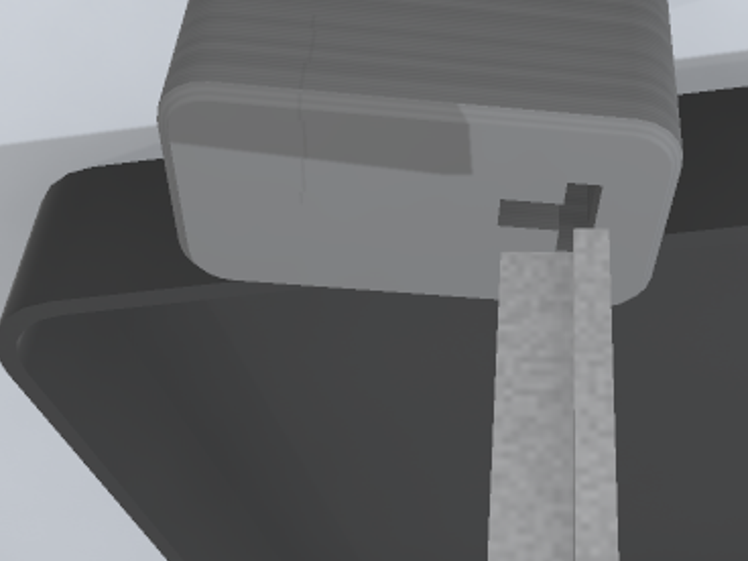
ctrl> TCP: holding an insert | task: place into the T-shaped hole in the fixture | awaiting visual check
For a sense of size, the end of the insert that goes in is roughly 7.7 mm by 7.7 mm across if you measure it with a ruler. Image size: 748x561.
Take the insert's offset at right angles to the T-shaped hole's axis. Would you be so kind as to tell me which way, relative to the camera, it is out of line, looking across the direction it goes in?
Toward the camera
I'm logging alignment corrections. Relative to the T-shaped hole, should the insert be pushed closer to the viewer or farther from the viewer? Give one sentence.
It should be pushed farther from the viewer.
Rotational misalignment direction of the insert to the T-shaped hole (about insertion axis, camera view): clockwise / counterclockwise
counterclockwise
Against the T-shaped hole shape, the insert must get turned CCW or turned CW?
CW
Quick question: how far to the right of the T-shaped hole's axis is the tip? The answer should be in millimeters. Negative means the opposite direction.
0.5
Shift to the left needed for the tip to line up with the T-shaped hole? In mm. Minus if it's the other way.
0.5
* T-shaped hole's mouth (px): (547, 216)
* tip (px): (554, 260)
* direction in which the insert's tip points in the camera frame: [0.01, -0.80, 0.61]
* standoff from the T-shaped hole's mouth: 11.3 mm
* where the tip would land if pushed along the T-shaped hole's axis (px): (553, 154)
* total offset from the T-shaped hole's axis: 7.0 mm
